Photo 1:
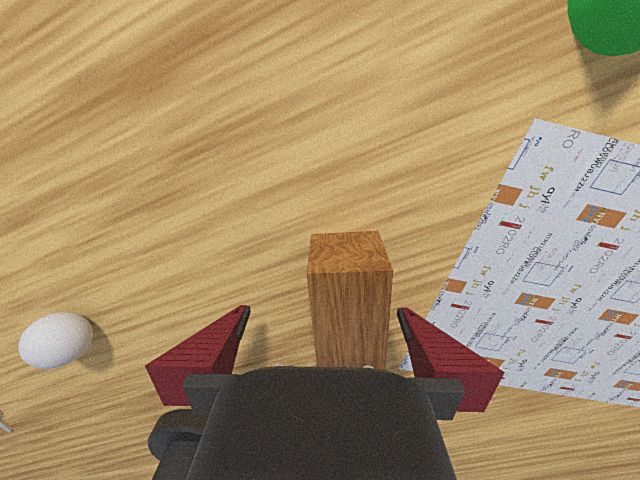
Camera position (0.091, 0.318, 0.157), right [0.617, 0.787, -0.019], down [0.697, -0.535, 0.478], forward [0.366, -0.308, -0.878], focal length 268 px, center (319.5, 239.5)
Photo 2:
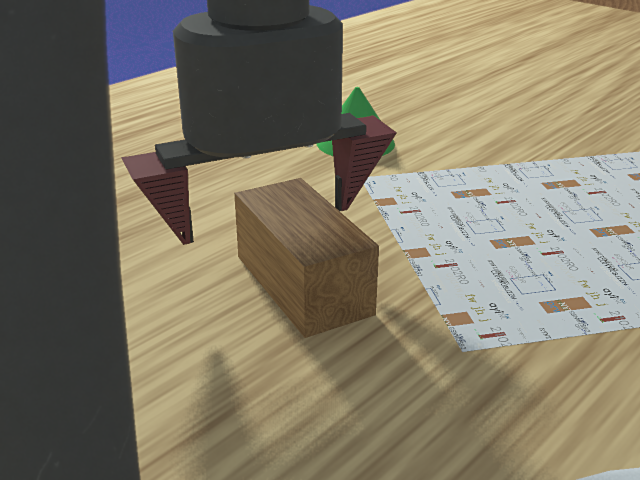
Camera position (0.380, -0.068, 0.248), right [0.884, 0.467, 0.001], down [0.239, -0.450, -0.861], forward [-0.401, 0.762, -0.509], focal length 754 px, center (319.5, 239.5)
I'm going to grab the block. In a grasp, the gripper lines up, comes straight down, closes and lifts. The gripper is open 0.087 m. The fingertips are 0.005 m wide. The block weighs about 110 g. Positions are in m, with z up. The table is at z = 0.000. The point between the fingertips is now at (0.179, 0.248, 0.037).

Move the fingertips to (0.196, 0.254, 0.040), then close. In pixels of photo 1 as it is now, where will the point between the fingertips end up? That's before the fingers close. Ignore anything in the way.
(347, 325)

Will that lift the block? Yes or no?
Yes

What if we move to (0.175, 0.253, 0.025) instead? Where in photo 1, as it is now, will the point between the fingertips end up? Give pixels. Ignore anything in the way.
(324, 288)
